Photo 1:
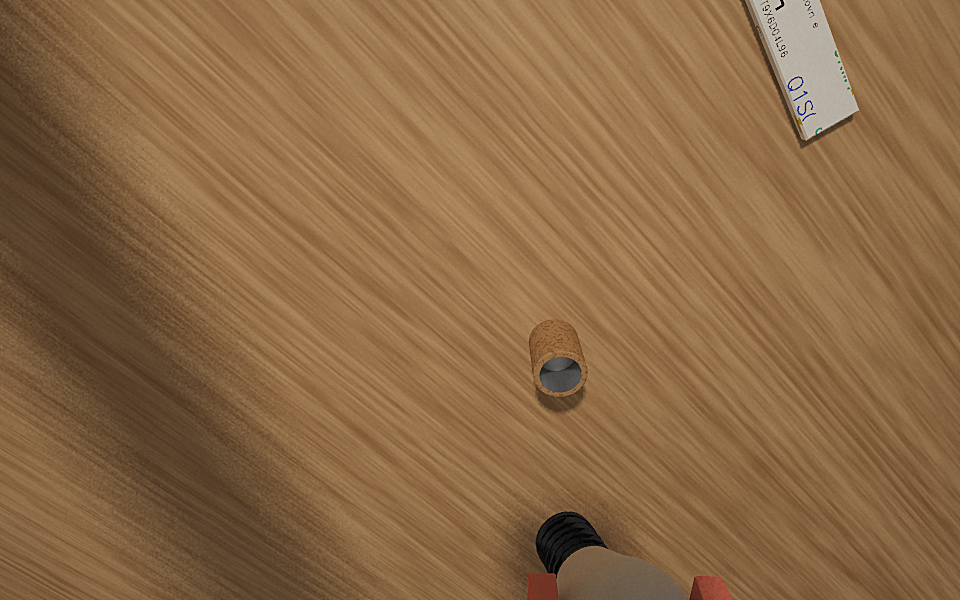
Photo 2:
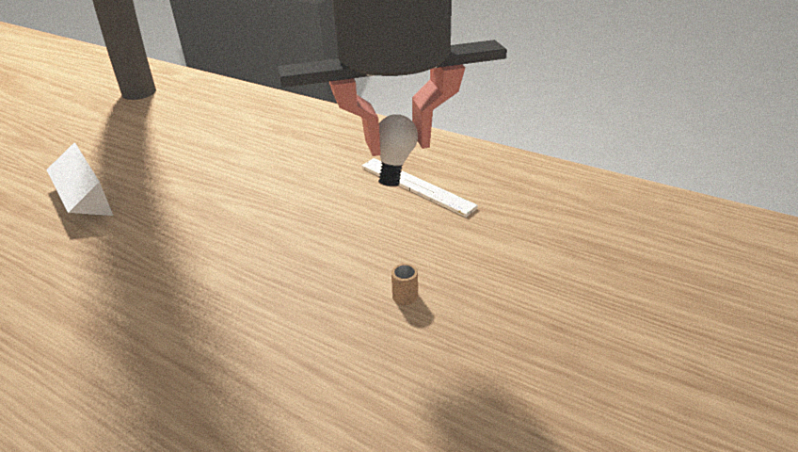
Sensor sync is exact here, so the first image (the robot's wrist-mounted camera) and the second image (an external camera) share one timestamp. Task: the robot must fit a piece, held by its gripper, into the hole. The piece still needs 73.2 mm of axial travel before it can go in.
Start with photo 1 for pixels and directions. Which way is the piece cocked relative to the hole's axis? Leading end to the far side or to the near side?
Far side
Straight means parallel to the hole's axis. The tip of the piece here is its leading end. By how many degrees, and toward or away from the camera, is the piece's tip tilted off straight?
10 degrees, away from the camera.
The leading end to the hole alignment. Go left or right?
Right
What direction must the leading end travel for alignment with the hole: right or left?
Right
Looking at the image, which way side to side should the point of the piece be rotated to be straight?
Right
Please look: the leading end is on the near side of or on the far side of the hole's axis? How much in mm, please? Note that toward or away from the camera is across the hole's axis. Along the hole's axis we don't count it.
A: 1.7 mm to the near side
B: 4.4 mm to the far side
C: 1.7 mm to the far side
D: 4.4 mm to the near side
D
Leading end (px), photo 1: [562, 537]
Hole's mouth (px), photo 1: [560, 374]
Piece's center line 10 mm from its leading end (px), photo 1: [580, 564]
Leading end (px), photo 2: [388, 183]
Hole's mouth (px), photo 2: [404, 271]
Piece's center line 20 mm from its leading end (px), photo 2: [393, 152]
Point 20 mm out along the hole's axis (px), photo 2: [404, 249]
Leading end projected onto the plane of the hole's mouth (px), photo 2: [392, 271]
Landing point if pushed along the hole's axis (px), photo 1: [537, 367]
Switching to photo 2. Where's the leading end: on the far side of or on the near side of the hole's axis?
Far side
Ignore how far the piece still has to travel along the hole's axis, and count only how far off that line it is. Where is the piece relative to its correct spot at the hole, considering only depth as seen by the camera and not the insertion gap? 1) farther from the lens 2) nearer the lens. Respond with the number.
1
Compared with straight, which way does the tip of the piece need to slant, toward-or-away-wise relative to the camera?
Away from the camera
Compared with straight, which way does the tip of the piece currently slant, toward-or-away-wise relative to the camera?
Toward the camera
